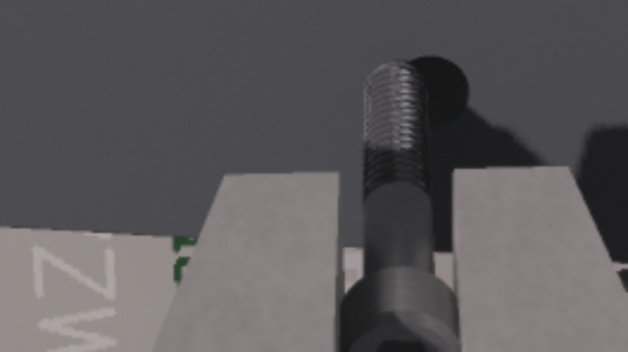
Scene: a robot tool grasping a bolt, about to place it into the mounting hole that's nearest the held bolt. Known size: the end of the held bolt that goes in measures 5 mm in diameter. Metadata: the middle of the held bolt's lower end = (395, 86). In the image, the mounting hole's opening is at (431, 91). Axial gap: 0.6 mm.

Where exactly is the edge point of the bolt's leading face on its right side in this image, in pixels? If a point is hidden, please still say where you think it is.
(426, 89)
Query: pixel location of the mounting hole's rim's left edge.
(393, 85)
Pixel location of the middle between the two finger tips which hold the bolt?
(398, 237)
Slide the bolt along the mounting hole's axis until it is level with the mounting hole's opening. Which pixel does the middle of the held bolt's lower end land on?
(396, 82)
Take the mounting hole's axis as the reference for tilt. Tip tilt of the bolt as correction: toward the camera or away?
As correction, the tip should be tilted 10° away from the camera.
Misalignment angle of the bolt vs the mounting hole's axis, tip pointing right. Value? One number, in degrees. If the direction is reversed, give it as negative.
-7
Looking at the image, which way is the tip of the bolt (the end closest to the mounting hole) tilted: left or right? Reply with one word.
left
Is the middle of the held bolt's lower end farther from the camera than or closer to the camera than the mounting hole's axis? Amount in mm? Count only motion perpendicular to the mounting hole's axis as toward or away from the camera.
0.3 mm closer
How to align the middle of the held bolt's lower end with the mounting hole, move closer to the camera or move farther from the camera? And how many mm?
0.3 mm farther
